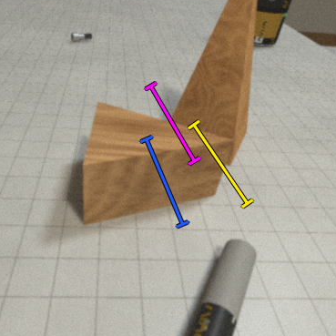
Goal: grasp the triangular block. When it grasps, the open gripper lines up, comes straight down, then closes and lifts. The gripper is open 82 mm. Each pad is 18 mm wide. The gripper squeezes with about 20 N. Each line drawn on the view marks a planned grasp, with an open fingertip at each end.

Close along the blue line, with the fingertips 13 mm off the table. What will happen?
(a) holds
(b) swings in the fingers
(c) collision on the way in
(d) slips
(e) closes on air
a
